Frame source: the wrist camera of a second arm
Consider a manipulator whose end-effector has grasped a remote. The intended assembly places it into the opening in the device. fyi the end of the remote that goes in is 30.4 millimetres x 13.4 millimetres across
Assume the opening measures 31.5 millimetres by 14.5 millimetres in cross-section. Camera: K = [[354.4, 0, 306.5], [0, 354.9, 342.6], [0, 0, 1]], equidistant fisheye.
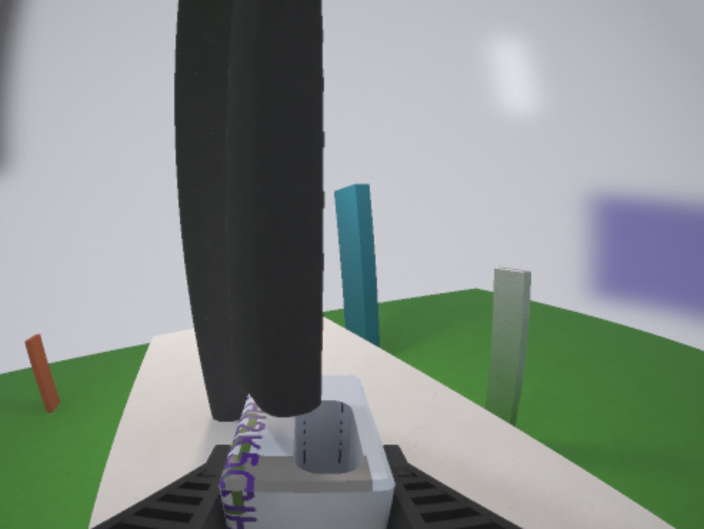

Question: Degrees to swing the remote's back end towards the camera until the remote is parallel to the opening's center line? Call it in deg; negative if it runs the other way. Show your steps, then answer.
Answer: If it were straight, the remote would be seen about 65° from end-on
It's seen about 65° from end-on
Its back end leans 65 - 65 = 0°
Answer: 0
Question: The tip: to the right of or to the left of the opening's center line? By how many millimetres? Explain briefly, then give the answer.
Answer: Tip at (273, 388), opening at (326, 431)
Gap along the axis ≈ 8.5 mm
Pushed straight in, it lands at (274, 419)
Its miss has a component of 51.3 px to the left
Scale that way ≈ 4.29 px/mm
Offset = 51.3 / 4.29 = 12.0 mm
Answer: 12.0 mm left
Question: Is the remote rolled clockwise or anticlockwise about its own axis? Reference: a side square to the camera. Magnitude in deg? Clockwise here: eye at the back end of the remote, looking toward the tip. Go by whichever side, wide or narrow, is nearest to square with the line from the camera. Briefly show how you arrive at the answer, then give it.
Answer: Across its tip, its midline runs from (249, 392) to (295, 383)
Square to the camera, that would run from (248, 388) to (297, 387)
So it's rolled about 20° anticlockwise
Answer: 20° anticlockwise
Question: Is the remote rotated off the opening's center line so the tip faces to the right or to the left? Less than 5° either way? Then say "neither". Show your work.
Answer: Tip at (273, 388)
50 mm back along its center line: (269, 160)
If it were straight, that would be at (269, 160)
The difference has a component of 0.0 px to the left
At about 4.86 px/mm, that's 0.0 / 4.86 = 0.0 mm
Its back end leans asin(0.0 / 50) = 0° that way
Answer: neither
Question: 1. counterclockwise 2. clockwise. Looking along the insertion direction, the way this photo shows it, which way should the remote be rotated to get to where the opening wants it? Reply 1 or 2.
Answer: 2
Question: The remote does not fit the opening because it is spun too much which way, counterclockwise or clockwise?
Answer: counterclockwise
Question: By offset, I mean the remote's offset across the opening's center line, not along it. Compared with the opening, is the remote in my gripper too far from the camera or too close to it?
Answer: It's too far from the camera.
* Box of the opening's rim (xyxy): [292, 399, 363, 474]
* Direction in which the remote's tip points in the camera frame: [0.00, 0.95, 0.30]
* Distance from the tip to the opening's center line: 13.1 mm
